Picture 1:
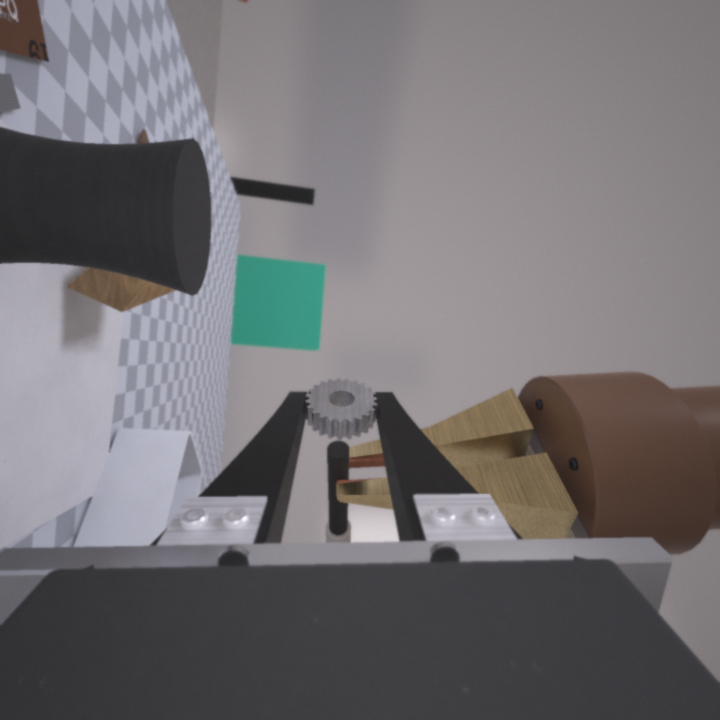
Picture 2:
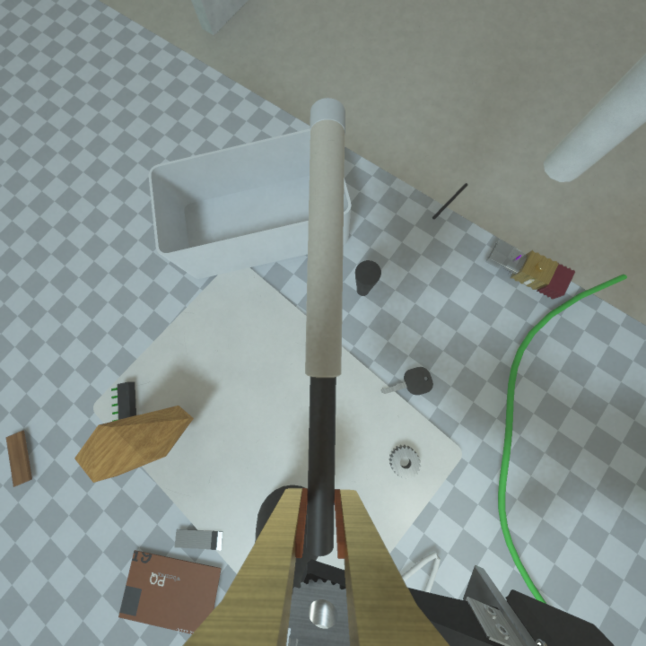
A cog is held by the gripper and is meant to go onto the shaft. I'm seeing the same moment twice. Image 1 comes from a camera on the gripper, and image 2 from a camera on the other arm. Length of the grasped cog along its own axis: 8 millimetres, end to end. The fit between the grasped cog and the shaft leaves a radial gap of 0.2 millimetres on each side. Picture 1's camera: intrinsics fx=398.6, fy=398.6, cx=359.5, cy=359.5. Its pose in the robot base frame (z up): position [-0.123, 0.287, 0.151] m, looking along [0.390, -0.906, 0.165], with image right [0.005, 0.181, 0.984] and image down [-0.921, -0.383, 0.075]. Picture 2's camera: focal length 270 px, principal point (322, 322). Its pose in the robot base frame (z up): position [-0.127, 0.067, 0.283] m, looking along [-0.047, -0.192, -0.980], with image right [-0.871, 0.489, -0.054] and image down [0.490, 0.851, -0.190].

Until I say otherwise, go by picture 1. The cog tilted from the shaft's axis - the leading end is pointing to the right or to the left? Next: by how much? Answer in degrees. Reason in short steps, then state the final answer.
Leading end at (341, 415)
10 mm back along its center line: (341, 395)
If it were straight, that would be at (341, 396)
The difference has a component of 0.8 px to the right
At about 2.62 px/mm, that's 0.8 / 2.62 = 0.3 mm
Its rear end leans asin(0.3 / 10) = 2° that way, so its leading end points to the left
So: 2° left
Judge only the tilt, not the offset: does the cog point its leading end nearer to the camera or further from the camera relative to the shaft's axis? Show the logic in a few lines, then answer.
Leading end at (341, 415)
10 mm back along its center line: (341, 395)
If it were straight, that would be at (341, 396)
The difference has a component of 1.7 px further from the camera
At about 1.75 px/mm, that's 1.7 / 1.75 = 1.0 mm
Its rear end leans asin(1.0 / 10) = 6° that way, so its leading end points nearer to the camera
So: nearer
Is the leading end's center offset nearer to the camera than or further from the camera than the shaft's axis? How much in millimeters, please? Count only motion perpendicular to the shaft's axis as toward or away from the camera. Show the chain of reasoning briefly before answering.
Picture 1: leading end at (341, 415), shaft at (338, 449)
Picture 2: leading end at (323, 613), shaft at (320, 545)
Let g be the gap along the axis, d the offset away from picture 1's camera, and s the offset to the right in picture 1
s ≈ 1.1 mm
In picture 1 it looks 12.9 mm out along the axis: 0.65 g + 0.76 d = 12.9
In picture 2 it looks 1.5 mm across the axis (right is positive): -1.0 d - 0.01 s = 1.5
Solving: g = 21.6 mm, d = -1.5 mm
So: 1.5 mm nearer
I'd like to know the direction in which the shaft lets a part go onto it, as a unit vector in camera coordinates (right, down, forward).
[-0.03, 0.80, 0.60]
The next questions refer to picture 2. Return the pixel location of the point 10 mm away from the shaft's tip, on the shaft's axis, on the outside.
(319, 575)
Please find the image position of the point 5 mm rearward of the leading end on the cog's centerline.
(321, 628)
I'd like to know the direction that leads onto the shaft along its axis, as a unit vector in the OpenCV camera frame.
[0.02, -1.00, 0.06]
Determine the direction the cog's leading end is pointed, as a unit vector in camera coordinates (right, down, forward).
[0.11, -0.99, 0.09]
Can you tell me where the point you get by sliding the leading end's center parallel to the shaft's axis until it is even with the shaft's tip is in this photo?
(324, 548)
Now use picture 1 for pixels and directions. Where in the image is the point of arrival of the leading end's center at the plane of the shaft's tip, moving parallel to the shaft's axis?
(340, 451)
